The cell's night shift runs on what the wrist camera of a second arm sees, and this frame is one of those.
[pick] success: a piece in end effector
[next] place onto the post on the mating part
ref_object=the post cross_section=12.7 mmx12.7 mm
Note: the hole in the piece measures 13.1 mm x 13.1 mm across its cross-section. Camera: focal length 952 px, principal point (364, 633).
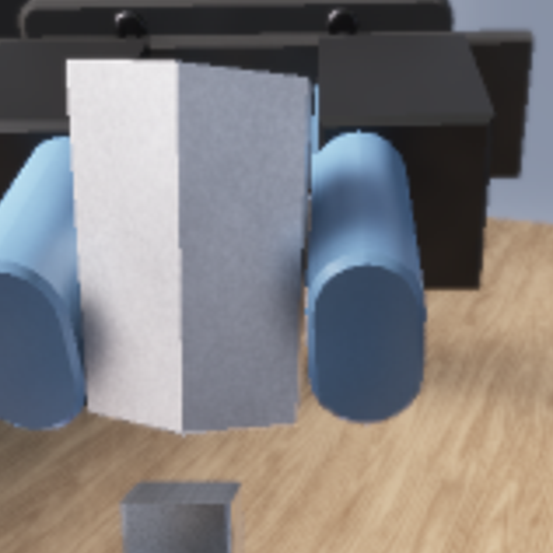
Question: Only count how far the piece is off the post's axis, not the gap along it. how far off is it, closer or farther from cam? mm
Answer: farther, 3.4 mm
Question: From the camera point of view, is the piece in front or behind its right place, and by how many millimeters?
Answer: Behind, 3.4 mm
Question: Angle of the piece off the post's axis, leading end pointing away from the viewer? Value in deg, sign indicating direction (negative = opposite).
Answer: 6
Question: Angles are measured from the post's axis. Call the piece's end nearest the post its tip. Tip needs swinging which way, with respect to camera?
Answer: Toward the camera.
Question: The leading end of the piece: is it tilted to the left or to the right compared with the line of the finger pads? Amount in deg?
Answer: Left, 5°
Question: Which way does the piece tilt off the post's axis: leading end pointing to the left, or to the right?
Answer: Left
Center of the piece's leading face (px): (200, 406)
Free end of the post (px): (182, 492)
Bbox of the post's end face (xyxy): [117, 480, 242, 504]
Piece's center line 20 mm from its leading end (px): (198, 224)
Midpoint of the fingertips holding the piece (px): (191, 351)
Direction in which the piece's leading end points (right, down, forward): [-0.07, 0.89, 0.44]
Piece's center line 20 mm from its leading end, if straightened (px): (191, 223)
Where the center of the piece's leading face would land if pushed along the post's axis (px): (204, 485)
